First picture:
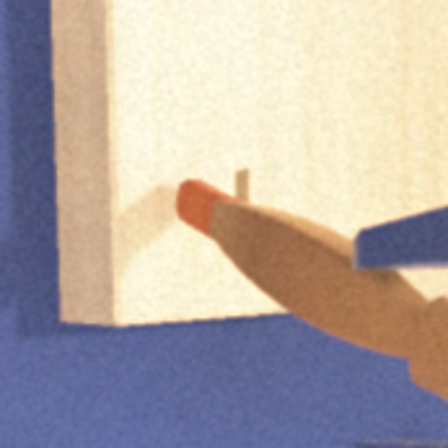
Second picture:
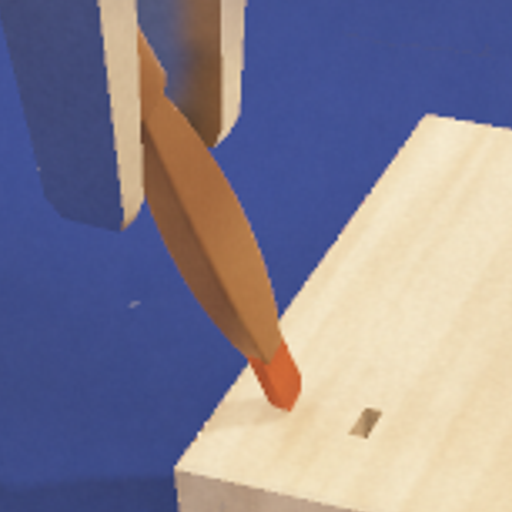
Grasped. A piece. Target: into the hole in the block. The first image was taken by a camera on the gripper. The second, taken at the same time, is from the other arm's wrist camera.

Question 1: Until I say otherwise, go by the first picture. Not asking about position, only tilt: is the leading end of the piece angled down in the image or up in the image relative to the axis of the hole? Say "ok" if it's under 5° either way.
up
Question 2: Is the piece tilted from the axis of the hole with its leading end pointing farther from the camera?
yes
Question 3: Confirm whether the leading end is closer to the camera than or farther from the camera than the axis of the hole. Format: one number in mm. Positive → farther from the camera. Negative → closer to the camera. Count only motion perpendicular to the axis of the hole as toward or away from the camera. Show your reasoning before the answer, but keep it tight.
The first picture: leading end at (181, 194), hole at (242, 192)
The second picture: leading end at (292, 401), hole at (366, 422)
Let g be the gap along the axis, d the offset away from the first picture's camera, and s the offset downward in the first picture
s ≈ 0.0 mm
In the first picture it looks -4.9 mm out along the axis: 0.63 g + 0.77 d = -4.9
In the second picture it looks 2.1 mm out along the axis: 0.79 g - 0.25 d - 0.56 s = 2.1
Solving: g = 0.5 mm, d = -6.8 mm
Final answer: -6.8
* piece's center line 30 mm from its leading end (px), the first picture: (390, 317)
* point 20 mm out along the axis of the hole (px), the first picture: (415, 186)
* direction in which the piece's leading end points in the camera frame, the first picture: [-0.33, -0.33, 0.88]
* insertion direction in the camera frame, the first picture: [-0.47, -0.04, 0.88]
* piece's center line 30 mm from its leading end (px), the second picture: (163, 146)
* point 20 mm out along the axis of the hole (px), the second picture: (354, 217)
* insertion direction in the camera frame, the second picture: [0.01, 0.69, 0.73]
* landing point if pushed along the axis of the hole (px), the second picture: (292, 406)
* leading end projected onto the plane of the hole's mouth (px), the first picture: (177, 194)
